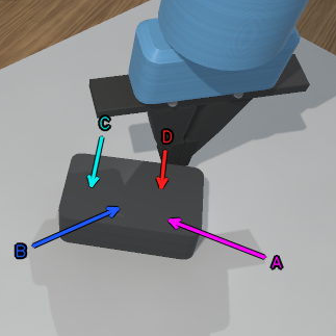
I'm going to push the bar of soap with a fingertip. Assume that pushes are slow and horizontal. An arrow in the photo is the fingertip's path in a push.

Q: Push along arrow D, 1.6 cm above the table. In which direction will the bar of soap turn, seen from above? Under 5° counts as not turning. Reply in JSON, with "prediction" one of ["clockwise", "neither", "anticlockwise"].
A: {"prediction": "clockwise"}
